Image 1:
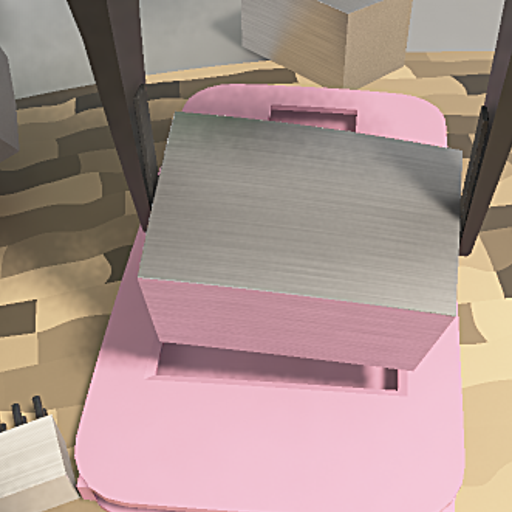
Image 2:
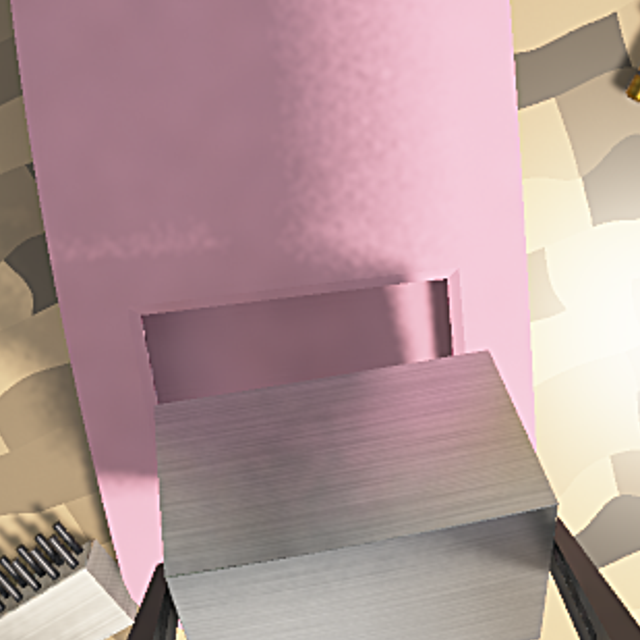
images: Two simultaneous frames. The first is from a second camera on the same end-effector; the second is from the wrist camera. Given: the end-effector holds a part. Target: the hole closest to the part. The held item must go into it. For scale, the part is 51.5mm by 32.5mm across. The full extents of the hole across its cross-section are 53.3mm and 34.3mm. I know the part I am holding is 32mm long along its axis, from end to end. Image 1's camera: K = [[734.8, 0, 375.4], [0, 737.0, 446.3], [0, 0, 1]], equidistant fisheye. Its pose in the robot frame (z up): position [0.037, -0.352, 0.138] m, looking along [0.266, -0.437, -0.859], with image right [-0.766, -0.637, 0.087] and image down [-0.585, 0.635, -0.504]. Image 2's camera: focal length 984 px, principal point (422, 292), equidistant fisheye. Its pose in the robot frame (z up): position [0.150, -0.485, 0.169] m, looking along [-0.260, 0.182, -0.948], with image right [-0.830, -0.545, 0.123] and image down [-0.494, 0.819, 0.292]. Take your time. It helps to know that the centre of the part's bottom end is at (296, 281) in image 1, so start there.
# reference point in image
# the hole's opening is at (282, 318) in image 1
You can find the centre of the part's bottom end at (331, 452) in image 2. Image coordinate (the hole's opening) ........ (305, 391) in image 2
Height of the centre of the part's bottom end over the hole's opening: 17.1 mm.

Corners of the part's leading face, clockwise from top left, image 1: (186, 199), (422, 229), (413, 371), (159, 341)
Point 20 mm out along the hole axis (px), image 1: (281, 256)
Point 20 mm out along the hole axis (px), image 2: (307, 440)
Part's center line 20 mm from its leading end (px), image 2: (355, 547)
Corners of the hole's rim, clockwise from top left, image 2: (139, 316), (448, 279), (462, 458), (174, 493)
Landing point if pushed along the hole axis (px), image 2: (327, 409)
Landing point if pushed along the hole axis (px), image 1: (296, 333)

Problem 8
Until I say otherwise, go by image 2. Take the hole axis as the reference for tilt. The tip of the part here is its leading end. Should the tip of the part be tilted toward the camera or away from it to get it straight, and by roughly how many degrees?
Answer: Away from the camera, 19°

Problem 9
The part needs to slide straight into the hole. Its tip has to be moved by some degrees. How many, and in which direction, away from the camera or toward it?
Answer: 19 degrees, away from the camera.

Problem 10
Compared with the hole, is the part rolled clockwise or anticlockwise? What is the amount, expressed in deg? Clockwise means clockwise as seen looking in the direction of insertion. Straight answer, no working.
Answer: 1° clockwise

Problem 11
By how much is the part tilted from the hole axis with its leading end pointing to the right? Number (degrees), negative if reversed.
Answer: -7

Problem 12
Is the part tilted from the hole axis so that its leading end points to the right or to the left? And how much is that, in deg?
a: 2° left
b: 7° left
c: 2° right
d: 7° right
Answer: b

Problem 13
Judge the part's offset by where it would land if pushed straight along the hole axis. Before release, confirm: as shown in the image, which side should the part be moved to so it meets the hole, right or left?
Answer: Left

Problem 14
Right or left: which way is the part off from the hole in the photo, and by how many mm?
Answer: Right, 4 mm

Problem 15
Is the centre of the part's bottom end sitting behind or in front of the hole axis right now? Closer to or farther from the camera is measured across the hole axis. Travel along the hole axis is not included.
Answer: Behind

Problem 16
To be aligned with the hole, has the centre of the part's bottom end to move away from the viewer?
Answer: No

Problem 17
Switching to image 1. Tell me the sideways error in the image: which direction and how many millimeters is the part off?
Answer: Right, 3 mm

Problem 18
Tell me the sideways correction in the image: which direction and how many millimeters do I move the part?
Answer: Left, 3 mm
